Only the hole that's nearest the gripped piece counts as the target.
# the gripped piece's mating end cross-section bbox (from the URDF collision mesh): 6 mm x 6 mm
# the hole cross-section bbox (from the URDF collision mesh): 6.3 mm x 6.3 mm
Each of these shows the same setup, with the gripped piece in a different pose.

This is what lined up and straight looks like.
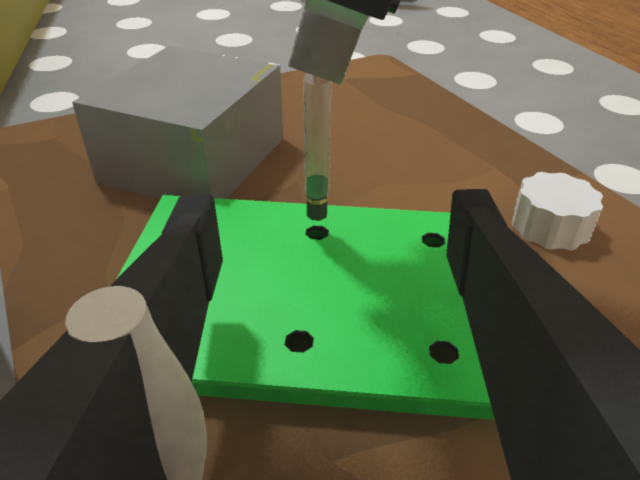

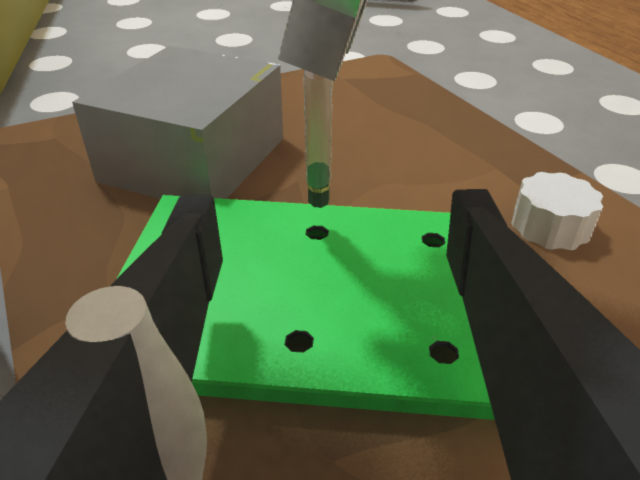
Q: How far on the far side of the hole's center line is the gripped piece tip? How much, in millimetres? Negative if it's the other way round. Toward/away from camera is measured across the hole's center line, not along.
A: 3.0

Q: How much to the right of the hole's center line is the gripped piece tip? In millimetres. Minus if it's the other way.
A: 0.5
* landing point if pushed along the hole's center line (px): (318, 226)

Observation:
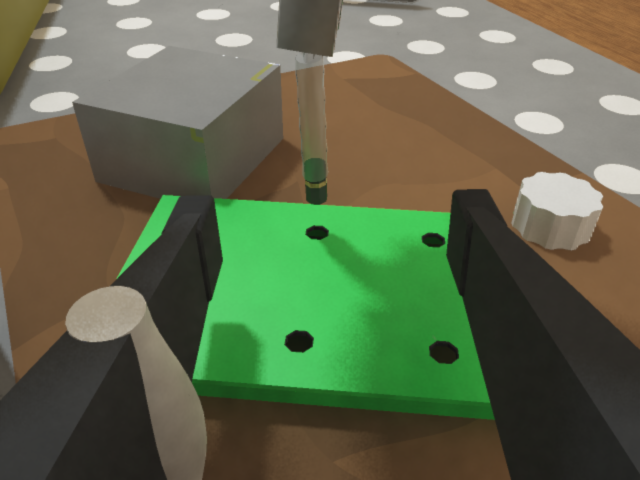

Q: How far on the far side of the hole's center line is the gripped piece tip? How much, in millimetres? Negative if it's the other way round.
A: 1.7

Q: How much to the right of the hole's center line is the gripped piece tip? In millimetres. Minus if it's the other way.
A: -0.1
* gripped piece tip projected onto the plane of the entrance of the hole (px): (316, 228)

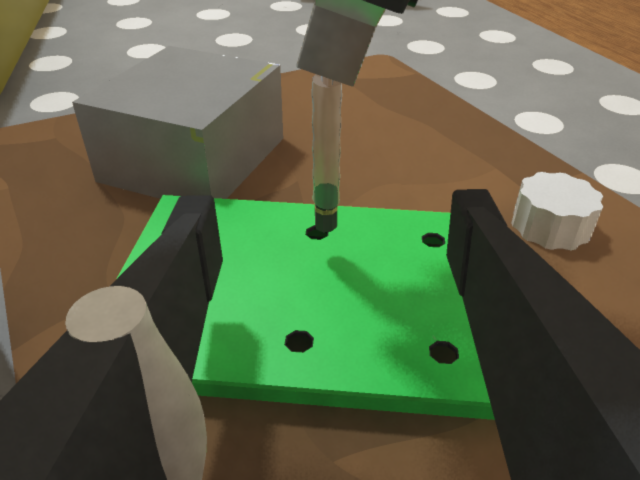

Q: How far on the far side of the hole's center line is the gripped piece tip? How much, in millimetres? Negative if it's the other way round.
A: -9.4

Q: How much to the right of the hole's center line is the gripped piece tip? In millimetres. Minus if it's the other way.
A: 2.6
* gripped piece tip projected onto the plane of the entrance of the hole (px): (325, 252)

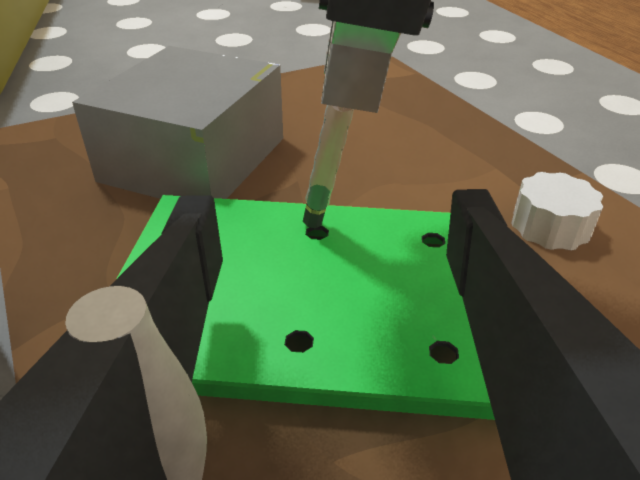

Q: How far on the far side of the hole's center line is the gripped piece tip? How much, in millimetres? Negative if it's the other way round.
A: 3.6

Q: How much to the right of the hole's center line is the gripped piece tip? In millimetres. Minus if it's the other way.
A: -1.4
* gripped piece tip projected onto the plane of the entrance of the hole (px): (312, 225)

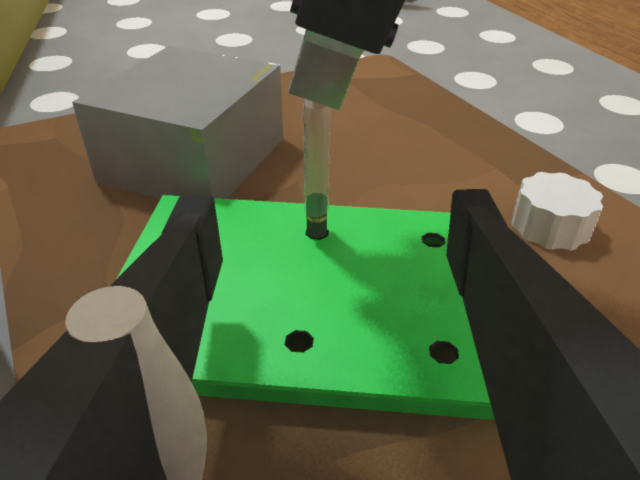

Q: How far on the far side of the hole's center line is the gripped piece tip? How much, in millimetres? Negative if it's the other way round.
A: 0.0

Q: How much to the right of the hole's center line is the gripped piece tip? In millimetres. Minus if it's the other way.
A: -0.1
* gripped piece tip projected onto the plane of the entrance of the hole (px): (316, 232)
